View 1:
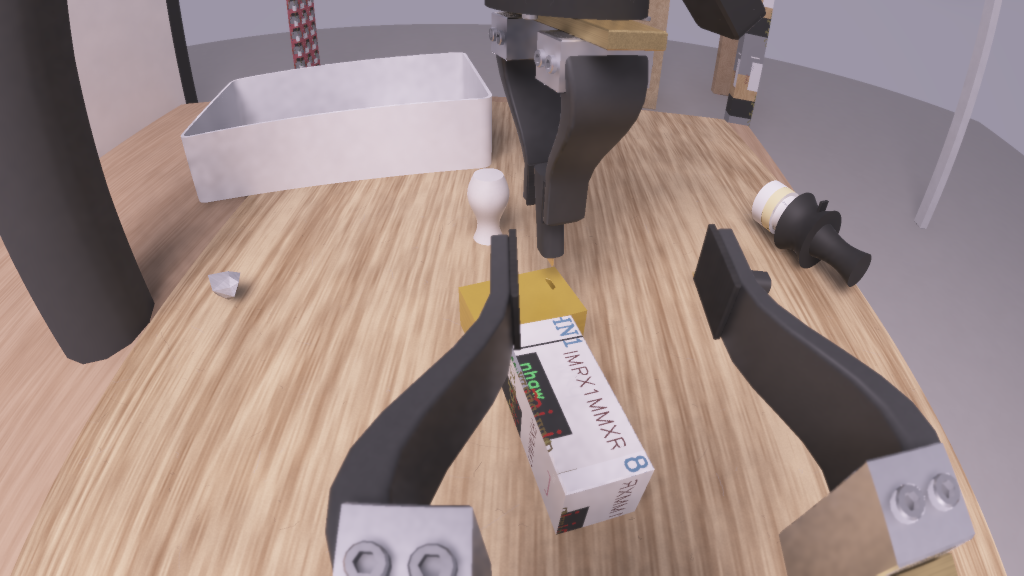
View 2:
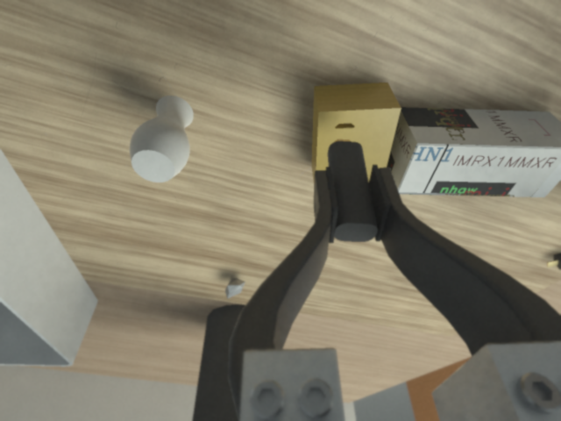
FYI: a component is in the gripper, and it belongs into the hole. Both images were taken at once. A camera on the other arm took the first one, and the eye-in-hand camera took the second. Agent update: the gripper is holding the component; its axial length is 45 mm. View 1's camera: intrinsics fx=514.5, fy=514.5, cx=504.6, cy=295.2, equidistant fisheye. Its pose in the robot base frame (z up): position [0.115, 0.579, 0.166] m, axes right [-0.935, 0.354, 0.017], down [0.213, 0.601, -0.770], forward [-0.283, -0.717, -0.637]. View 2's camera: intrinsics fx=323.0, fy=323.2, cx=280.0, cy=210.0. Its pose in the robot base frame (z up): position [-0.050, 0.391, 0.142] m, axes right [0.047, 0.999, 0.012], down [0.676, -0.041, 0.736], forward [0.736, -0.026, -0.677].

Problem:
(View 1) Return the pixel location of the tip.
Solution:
(550, 262)

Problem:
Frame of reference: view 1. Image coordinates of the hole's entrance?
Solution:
(550, 283)

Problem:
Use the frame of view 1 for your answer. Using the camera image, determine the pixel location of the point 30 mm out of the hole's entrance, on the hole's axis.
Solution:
(555, 227)

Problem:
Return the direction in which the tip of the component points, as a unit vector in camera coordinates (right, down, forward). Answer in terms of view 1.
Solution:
[0.07, 0.78, 0.62]

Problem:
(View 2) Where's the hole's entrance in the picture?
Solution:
(344, 125)

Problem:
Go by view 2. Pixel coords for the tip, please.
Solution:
(343, 140)

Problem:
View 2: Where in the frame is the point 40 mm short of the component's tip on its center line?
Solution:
(353, 219)

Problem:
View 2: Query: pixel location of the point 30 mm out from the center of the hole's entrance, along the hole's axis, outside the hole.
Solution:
(357, 172)

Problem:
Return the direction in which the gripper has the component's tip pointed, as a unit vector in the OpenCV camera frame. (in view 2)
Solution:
[0.04, -0.78, 0.62]

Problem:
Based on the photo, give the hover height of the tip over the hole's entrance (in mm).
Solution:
10.5 mm

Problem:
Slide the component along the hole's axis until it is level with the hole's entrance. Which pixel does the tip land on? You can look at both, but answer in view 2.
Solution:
(339, 126)

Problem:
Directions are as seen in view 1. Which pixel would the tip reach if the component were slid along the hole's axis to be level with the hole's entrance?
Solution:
(549, 280)

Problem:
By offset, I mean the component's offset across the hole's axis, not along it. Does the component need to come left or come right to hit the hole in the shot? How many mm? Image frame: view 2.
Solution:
Right, 2.1 mm

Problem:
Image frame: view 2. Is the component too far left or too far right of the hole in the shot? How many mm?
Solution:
Left, 2.1 mm

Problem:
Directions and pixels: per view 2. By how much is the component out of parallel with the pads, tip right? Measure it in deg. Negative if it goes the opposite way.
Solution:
3

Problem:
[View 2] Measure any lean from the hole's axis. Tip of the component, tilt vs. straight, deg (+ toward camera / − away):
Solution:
3°

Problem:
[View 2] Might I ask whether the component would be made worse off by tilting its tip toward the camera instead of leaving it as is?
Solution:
Yes

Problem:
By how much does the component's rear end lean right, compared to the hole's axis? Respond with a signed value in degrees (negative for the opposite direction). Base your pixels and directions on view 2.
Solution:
-4

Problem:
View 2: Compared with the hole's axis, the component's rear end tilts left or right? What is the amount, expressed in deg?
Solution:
left, 4 degrees

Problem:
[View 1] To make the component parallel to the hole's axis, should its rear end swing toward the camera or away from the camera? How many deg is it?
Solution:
toward, 1 degree
